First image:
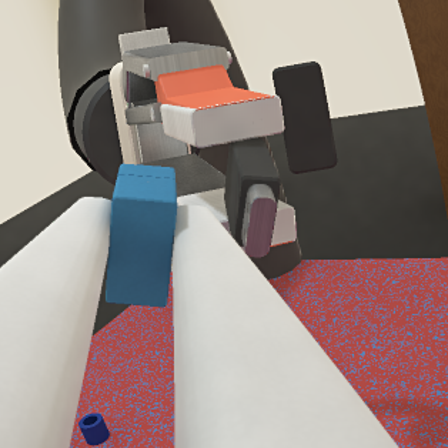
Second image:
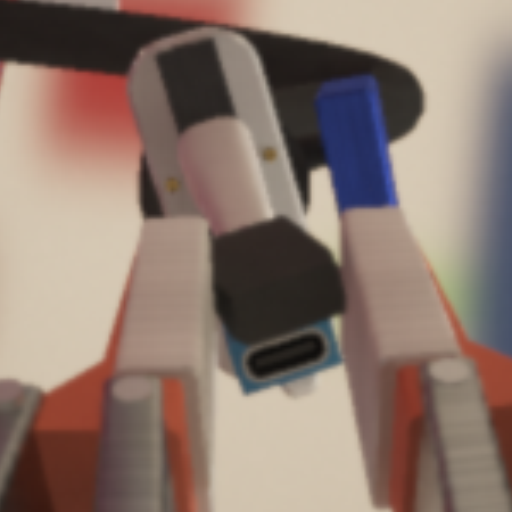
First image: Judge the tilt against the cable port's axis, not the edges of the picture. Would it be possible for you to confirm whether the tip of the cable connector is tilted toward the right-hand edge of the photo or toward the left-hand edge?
It is tilted toward the left-hand edge.
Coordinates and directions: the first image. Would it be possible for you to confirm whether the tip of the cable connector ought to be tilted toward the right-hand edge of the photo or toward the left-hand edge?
It ought to be tilted toward the right-hand edge.
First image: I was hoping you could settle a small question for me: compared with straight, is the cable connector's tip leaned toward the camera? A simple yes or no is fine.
No
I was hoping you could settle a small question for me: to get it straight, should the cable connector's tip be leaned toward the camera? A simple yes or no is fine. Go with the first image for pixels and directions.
Yes
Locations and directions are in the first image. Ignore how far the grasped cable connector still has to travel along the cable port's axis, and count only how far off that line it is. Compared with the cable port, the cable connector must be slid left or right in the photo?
Left
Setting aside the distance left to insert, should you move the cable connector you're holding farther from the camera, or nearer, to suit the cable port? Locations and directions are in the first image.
Nearer
